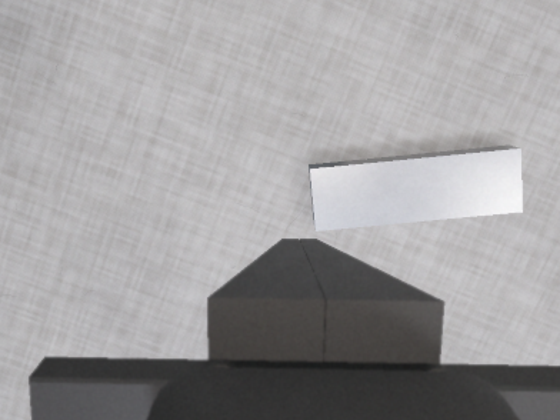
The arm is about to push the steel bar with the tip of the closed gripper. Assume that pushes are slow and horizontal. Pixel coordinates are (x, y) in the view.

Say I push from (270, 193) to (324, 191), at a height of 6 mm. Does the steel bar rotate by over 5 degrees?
No
